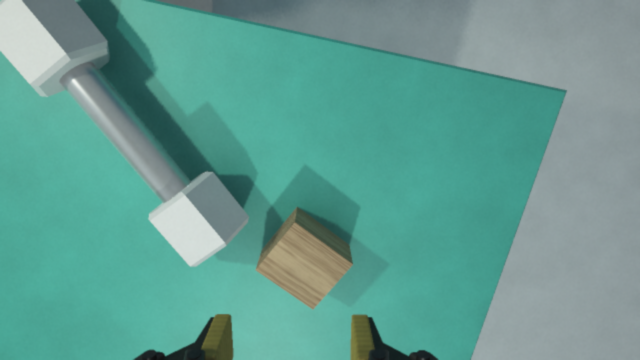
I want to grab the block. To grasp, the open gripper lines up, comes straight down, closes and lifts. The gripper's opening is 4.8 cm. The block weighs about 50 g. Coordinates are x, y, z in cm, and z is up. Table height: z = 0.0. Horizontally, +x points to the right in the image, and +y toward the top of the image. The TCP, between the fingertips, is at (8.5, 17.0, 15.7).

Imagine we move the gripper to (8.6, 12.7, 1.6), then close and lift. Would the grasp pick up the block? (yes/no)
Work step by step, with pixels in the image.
Open fingertips: (273, 268) and (336, 268)
Their height above the table: 1.6 cm
Way in: a finger hits the block at (345, 268).
Answer: no

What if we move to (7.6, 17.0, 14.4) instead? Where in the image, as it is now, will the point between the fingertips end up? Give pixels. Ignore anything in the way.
(273, 317)

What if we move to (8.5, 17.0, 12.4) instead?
(295, 292)

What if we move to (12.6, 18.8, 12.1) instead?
(381, 255)

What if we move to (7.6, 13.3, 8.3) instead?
(285, 310)
